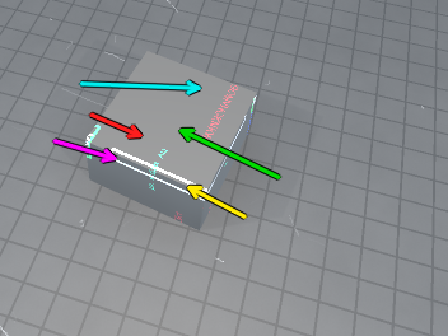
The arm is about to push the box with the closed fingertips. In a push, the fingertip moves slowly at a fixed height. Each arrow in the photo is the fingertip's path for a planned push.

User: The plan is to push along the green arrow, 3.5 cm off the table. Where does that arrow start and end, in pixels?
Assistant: From (278, 177) to (181, 130)

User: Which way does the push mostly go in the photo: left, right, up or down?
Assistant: left

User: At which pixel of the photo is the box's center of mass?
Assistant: (172, 136)

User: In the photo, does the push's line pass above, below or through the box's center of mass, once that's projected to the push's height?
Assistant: Through it

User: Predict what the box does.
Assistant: It slides along with almost no turn.
